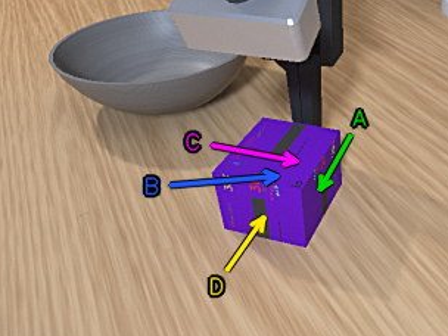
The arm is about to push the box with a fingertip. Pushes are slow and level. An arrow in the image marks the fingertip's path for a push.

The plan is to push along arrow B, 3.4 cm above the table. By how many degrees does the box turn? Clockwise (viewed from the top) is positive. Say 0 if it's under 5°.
-19
